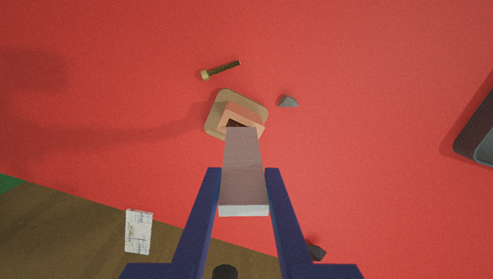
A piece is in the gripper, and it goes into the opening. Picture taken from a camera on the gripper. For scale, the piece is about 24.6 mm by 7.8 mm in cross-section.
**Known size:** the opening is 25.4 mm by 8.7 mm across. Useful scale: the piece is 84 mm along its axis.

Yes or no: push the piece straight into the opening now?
No. Tilt the piece's rear end 8° towards the camera, pivoting on its tip. Twist it 25° clockwise, as seen from its rear end. Move the piece 0.6 mm left and 0.8 mm towards the camera. Then slide it straight in.
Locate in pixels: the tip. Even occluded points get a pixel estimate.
[241, 131]
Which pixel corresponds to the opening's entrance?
[240, 128]
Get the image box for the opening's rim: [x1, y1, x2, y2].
[225, 118, 256, 138]
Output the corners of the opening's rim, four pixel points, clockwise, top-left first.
[229, 118], [256, 130], [251, 138], [225, 126]
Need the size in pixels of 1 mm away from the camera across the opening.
1.1
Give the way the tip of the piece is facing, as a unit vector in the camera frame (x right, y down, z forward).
[-0.03, -0.50, 0.87]
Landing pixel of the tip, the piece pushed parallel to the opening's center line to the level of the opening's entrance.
[241, 129]
